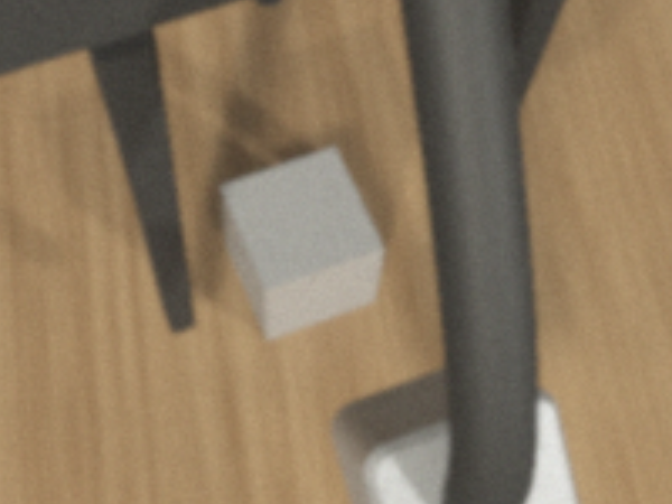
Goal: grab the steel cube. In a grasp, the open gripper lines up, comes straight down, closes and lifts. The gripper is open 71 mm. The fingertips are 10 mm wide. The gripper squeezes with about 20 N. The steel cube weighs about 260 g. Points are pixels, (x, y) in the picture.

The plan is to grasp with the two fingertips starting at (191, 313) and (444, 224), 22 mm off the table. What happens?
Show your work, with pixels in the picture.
Way in: clear.
The fingers overlap it by 10 mm from their tips.
Width at the pads: 31 mm
Once gripped, the pads press on it head-on.
Weight: about 260 g
Center of mass: (300, 245), 11 mm horizontally from the middle of where it's gripped
The pads can hold that.
Answer: It's held firmly, and lifts cleanly.
